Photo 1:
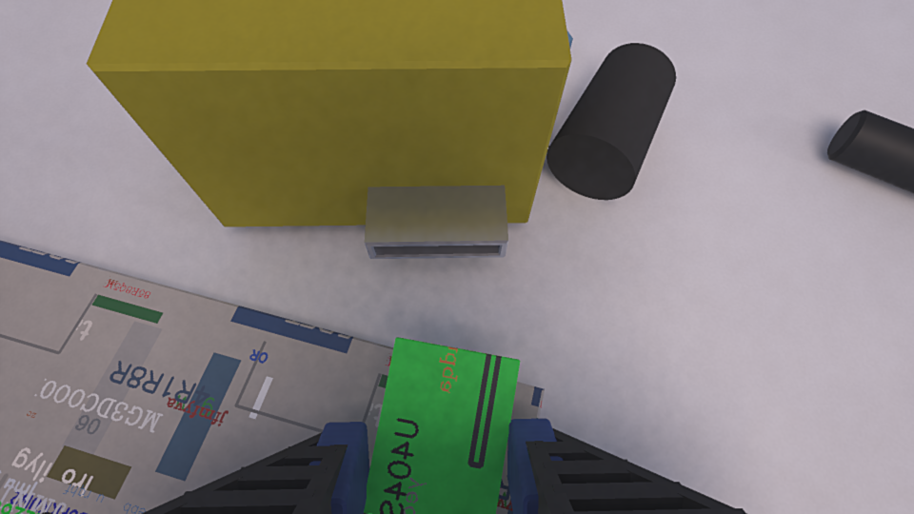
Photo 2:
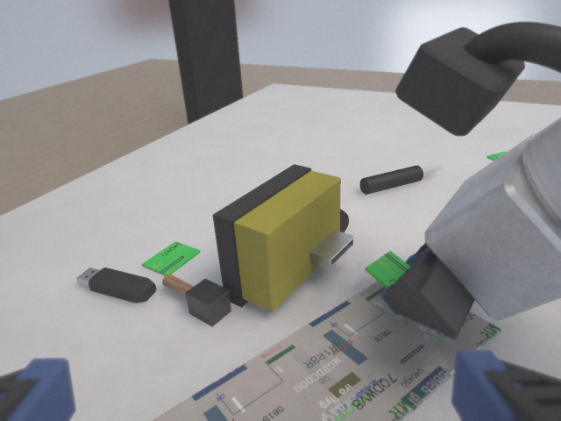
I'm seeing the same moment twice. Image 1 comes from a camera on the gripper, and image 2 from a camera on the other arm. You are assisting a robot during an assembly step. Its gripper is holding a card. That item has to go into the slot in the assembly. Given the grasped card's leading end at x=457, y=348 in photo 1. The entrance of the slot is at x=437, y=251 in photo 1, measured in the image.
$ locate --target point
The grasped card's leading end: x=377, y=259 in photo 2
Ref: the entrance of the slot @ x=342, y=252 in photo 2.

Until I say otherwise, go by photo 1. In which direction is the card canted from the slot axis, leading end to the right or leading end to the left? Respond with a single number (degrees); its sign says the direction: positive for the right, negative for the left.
11
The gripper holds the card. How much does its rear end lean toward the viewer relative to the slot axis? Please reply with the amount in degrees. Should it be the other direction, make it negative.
-18
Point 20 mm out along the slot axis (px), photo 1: x=437, y=344
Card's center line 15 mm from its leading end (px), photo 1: x=443, y=428
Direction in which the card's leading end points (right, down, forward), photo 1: [0.18, -0.97, 0.14]
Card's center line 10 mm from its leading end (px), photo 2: x=391, y=270
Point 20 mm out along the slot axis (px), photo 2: x=373, y=263
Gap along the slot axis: 21 mm
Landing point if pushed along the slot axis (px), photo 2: x=345, y=249
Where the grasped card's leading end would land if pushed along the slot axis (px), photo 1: x=455, y=250
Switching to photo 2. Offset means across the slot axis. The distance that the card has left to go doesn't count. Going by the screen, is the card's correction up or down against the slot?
The correction is down on the screen.
